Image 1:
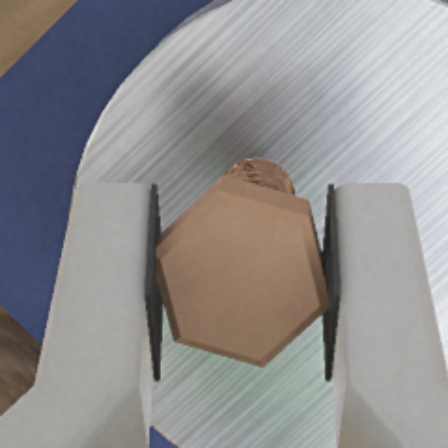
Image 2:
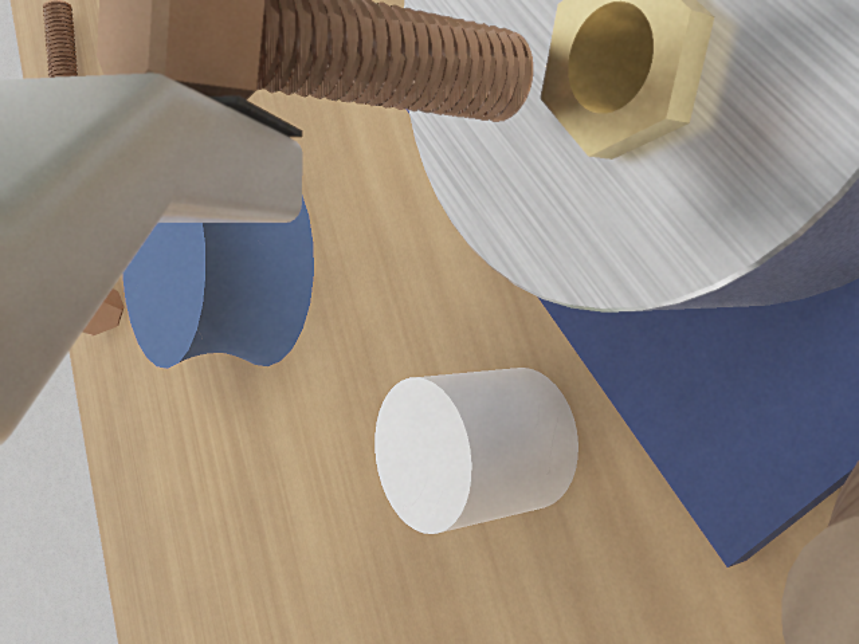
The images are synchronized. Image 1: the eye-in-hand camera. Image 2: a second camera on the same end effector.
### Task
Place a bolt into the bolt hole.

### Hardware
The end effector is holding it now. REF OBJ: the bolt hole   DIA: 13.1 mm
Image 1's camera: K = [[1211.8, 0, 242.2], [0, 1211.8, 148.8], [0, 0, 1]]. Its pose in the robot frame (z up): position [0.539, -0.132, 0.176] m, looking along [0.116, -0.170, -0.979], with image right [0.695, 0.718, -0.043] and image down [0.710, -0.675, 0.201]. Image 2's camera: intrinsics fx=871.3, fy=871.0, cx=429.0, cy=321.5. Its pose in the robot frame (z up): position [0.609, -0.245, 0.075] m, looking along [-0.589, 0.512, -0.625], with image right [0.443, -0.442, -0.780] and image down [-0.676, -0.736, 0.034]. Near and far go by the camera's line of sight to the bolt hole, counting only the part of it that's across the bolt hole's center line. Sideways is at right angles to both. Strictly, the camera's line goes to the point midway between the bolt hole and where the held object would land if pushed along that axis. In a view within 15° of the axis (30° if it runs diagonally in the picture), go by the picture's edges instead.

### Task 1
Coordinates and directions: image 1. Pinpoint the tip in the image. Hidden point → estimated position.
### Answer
(257, 194)
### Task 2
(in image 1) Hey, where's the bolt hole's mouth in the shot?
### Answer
(255, 282)
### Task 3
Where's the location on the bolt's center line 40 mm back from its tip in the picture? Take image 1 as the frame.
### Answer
(244, 260)
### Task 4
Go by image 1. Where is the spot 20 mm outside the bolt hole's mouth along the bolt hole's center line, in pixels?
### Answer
(251, 326)
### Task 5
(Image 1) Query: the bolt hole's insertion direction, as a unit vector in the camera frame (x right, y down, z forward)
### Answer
[0.04, -0.20, 0.98]
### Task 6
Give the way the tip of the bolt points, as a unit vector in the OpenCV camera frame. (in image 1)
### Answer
[0.05, -0.16, 0.99]
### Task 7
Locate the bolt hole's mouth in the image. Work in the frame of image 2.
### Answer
(608, 58)
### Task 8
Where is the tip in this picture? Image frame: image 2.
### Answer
(505, 76)
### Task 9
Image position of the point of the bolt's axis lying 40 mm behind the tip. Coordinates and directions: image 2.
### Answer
(217, 28)
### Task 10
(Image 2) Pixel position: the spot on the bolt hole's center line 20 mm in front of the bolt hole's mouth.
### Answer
(486, 28)
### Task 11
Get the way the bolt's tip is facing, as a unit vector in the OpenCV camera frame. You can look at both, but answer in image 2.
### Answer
[0.80, -0.04, 0.60]
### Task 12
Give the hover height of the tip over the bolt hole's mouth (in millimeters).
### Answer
2.8 mm
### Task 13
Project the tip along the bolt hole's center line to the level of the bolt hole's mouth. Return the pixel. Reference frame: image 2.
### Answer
(520, 79)
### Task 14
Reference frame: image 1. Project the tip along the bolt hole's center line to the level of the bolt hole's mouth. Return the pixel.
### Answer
(257, 190)
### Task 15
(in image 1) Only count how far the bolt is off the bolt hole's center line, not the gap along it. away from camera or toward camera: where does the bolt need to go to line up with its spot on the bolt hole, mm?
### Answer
away from camera, 15.0 mm
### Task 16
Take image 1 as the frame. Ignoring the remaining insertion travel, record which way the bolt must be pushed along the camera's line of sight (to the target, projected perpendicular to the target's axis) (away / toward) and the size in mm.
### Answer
Away, 15.0 mm
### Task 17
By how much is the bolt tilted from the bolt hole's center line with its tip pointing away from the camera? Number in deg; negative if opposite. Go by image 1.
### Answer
2.0
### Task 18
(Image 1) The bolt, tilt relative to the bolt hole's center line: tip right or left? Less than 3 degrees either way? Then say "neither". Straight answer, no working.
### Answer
neither
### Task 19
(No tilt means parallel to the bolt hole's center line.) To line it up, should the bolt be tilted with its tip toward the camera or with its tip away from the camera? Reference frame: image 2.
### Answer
Tilt it 1.8° with its tip away from the camera.
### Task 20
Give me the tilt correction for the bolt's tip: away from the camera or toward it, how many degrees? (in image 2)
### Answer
Away from the camera, 1.8°
